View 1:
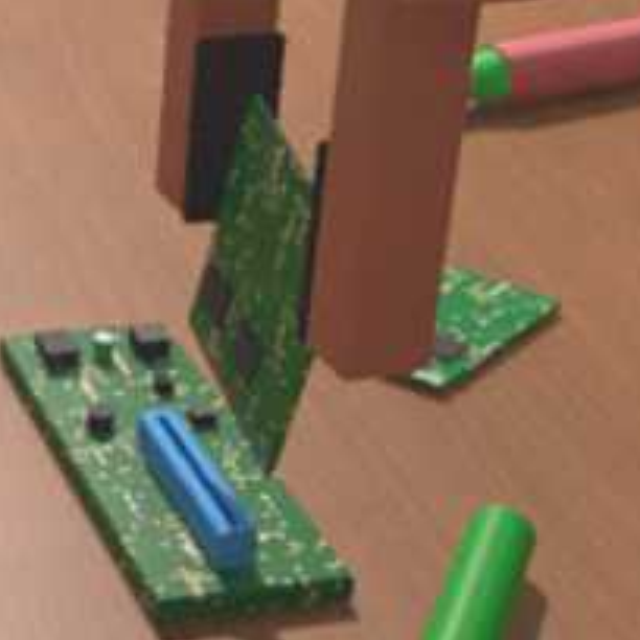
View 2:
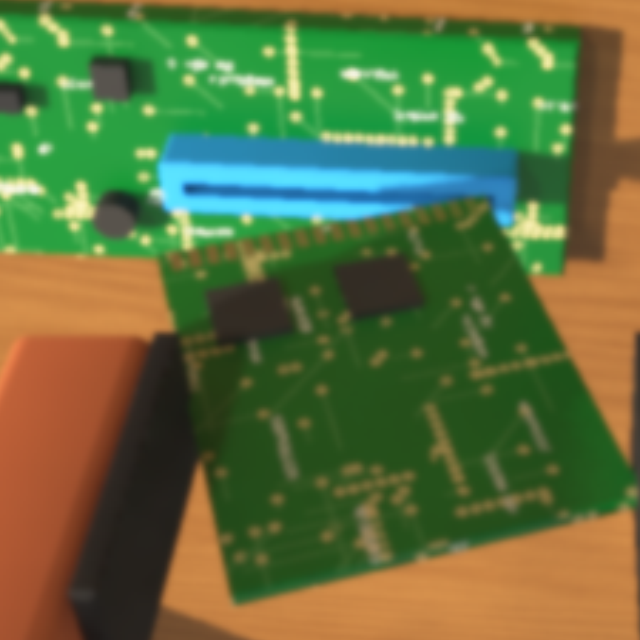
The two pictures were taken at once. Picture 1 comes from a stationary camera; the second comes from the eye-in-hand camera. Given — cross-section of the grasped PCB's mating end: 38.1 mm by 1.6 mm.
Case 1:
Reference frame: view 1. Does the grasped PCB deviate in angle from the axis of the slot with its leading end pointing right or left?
left

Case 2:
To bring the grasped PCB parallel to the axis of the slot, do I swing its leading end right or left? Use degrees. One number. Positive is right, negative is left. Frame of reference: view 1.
8

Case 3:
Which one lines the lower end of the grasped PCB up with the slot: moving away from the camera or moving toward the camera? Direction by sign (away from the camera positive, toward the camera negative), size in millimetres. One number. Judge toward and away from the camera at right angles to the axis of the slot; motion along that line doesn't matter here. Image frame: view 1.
-1.7

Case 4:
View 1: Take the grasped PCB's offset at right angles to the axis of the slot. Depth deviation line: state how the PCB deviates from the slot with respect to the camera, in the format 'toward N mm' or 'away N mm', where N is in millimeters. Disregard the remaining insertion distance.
away 1.7 mm

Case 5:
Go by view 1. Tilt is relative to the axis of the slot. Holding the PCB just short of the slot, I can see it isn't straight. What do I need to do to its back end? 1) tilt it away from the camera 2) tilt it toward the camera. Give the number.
1

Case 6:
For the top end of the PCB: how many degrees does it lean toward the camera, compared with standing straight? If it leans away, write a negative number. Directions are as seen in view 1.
+17°

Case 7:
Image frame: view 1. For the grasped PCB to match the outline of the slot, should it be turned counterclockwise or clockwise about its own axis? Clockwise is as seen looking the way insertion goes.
clockwise

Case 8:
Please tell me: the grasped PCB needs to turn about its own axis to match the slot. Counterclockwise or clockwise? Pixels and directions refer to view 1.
clockwise
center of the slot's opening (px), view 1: (196, 468)
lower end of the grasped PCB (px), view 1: (228, 398)
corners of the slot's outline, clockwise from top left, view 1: (155, 416), (165, 415), (240, 523), (229, 525)
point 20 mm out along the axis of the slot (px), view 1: (204, 369)
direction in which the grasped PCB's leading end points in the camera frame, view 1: [-0.14, 0.70, 0.70]
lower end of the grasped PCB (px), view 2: (325, 228)
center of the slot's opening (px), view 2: (339, 195)
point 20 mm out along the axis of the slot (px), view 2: (318, 294)
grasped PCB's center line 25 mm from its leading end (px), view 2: (374, 359)
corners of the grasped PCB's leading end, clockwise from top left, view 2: (156, 253), (483, 193), (484, 204), (158, 264)
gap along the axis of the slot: 13.8 mm
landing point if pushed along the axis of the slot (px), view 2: (338, 163)
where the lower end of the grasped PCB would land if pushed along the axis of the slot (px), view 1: (222, 465)

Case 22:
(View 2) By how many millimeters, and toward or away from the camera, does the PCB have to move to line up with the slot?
4.8 mm away from the camera.

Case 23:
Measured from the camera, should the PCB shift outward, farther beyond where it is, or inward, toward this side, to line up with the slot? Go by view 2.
Outward
